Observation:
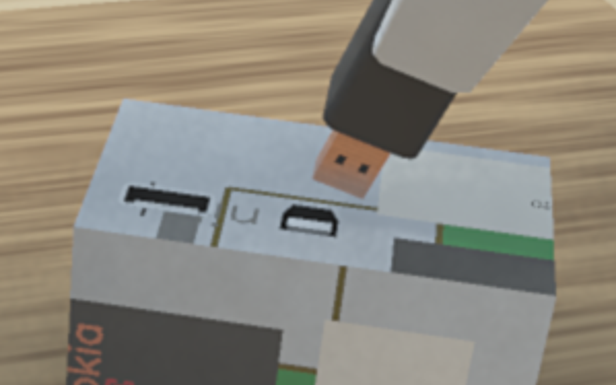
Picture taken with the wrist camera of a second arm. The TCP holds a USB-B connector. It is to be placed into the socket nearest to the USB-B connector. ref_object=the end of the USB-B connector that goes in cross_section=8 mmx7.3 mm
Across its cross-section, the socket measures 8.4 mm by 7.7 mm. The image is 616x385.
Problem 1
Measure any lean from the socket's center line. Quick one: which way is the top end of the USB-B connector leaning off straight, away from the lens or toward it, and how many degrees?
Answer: Toward the lens, 13.6°
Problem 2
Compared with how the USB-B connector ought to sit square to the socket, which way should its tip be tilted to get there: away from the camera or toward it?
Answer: Toward it
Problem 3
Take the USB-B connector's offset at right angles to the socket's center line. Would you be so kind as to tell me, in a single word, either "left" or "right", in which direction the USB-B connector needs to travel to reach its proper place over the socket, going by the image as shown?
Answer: left
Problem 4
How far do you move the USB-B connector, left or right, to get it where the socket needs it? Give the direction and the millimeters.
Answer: 3.4 mm left
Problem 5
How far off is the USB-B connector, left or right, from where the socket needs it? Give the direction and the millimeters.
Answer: 3.4 mm right
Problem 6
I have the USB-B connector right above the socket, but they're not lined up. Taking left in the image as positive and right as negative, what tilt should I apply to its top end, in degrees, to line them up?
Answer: 16.5°
